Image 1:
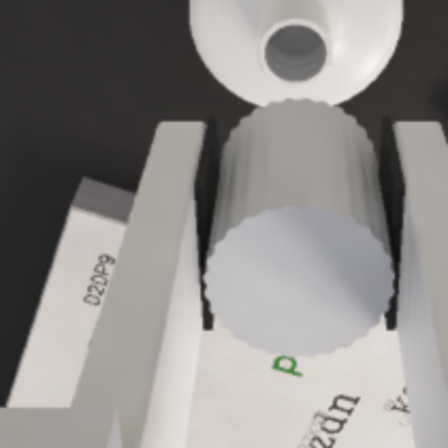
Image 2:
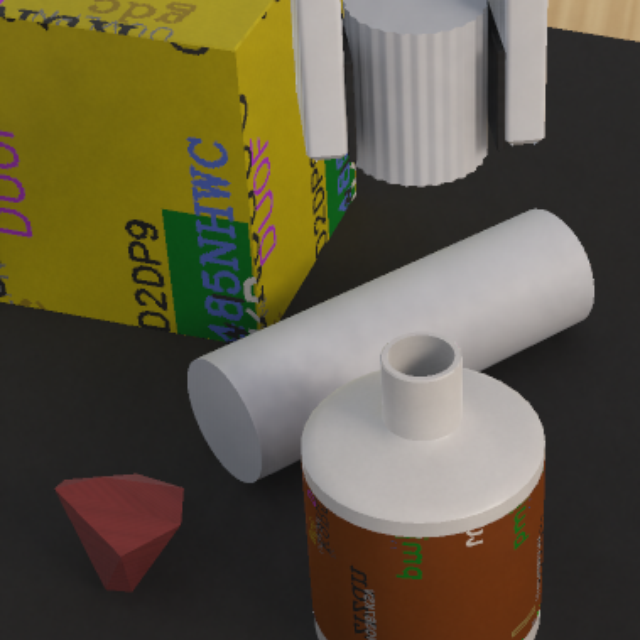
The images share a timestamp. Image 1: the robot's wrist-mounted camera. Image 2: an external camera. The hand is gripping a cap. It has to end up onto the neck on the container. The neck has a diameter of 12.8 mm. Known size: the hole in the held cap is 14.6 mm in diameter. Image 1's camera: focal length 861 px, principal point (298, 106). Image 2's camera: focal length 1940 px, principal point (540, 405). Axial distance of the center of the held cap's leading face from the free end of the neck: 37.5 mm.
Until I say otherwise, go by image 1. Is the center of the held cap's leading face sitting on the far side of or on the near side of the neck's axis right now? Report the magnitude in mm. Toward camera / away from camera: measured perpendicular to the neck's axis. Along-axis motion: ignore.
0 mm
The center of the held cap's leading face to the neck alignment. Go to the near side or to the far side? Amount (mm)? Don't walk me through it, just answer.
0 mm
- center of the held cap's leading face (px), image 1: (298, 166)
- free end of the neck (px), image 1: (295, 53)
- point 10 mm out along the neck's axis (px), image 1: (295, 79)
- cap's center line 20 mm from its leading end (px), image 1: (299, 262)
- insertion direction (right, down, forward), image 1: [0.00, -0.45, 0.89]
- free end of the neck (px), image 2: (421, 355)
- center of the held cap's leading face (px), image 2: (418, 148)
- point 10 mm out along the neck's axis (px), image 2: (419, 304)
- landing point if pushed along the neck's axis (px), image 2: (423, 353)
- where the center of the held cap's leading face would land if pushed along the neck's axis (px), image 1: (298, 51)
